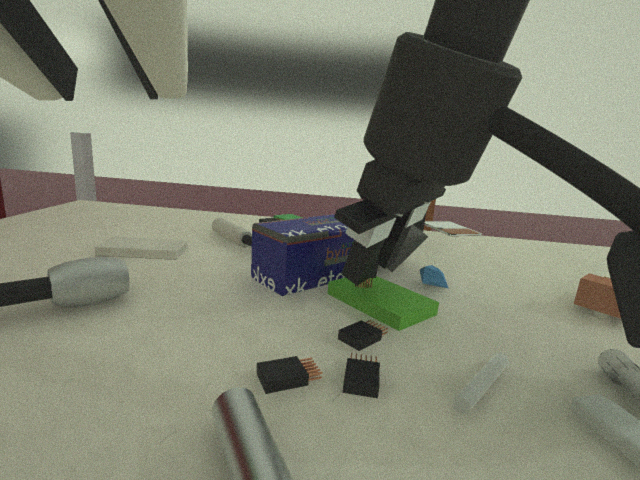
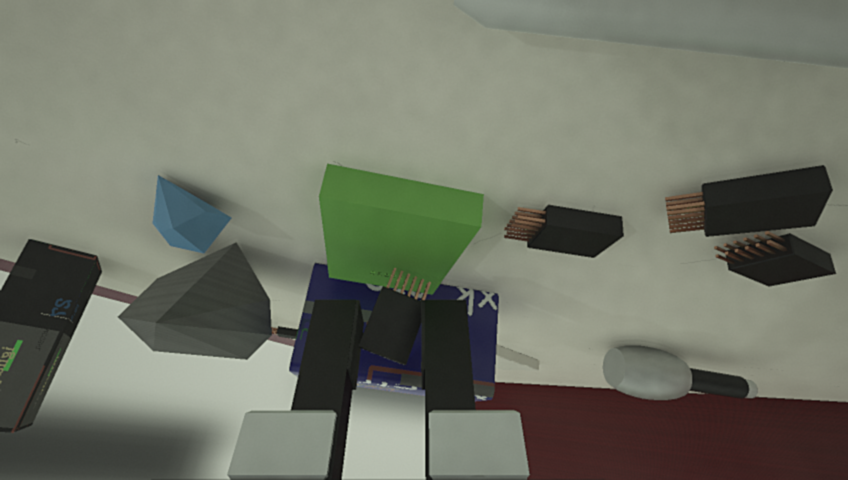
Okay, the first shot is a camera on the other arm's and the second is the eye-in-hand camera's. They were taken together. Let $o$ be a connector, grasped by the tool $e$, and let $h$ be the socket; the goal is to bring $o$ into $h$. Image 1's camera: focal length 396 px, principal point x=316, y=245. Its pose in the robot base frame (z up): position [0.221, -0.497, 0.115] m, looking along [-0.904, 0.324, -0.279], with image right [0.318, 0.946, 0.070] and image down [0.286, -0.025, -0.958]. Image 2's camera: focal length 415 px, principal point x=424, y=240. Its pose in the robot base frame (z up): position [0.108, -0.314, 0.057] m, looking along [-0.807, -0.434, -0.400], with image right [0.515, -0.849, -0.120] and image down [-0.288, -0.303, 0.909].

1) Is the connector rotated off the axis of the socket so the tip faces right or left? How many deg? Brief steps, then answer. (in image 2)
Tip at x=412, y=275
20 mm back along its center line: x=390, y=331
If it were straight, that would be at x=403, y=334
The difference has a component of 13.3 px left
At about 3.06 px/mm, that's 13.3 / 3.06 = 4.3 mm
Its back end leans asin(4.3 / 20) = 12° that way, so its tip points right
So: Right, 12 degrees

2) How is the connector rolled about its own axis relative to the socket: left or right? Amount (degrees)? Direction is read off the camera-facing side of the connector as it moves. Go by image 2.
Right, 2 degrees

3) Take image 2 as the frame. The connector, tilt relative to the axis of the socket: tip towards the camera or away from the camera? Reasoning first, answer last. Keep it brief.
If it were straight, the connector would be seen about 72° from end-on
It's seen about 77° from end-on
Its back end leans 77 - 72 = 5° away from the camera, so its tip points towards the camera
So: Towards

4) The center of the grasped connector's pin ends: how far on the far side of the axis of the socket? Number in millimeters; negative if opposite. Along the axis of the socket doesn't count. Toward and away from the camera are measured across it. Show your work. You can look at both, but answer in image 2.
Image 2: tip at x=412, y=275, socket at x=390, y=275
Image 1: tip at x=363, y=287, socket at x=360, y=283
Let g be the gap along the axis, d the offset away from image 2's camera, and s the offset to the right in image 2
s ≈ 7.7 mm
In image 2 it looks -1.1 mm out along the axis: 0.95 g + 0.31 d - 0.01 s = -1.1
In image 1 it looks 2.3 mm across the axis (right is positive): -0.79 d - 0.61 s = 2.3
Solving: g = 1.8 mm, d = -8.9 mm
So: -8.9

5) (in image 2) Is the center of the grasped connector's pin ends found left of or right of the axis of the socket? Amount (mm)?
Right, 7.7 mm

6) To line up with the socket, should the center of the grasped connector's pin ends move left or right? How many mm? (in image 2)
Left, 7.7 mm

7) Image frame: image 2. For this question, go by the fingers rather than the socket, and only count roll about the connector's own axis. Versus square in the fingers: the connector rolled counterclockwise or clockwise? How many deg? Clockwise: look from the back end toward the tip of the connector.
Clockwise, 11 degrees
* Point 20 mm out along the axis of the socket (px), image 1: x=363, y=257
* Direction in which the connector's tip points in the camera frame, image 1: [-0.16, 0.99, 0.06]
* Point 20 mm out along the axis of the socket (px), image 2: x=381, y=330
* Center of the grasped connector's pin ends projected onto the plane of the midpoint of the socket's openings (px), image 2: x=412, y=271
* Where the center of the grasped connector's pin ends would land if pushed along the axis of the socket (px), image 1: x=363, y=289

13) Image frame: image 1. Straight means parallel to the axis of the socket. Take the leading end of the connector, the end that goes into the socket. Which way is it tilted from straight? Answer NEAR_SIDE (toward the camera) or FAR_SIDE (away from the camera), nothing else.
NEAR_SIDE

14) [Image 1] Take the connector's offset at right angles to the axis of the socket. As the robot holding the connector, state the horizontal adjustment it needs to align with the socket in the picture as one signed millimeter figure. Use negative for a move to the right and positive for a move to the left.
+2.3 mm
